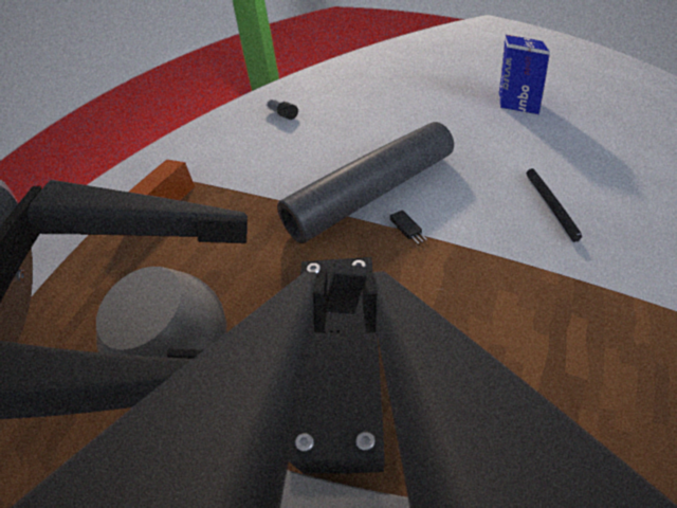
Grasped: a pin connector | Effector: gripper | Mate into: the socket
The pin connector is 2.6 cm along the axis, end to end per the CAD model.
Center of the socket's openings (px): [331, 331]
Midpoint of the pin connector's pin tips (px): [337, 319]
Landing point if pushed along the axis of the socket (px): [341, 341]
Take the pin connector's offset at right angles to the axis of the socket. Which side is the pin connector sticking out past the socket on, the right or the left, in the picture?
right
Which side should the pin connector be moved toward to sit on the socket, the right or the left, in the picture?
left
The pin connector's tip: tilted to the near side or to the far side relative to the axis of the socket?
Far side
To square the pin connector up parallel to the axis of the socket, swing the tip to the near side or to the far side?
Near side
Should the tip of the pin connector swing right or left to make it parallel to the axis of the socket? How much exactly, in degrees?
12° right
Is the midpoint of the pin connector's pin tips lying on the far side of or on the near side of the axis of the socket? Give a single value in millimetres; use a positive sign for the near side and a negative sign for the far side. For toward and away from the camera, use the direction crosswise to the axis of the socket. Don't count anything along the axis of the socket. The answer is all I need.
4.7
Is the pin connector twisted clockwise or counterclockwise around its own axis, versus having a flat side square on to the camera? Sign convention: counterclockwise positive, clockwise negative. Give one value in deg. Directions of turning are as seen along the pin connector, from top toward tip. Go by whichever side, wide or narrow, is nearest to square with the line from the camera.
12
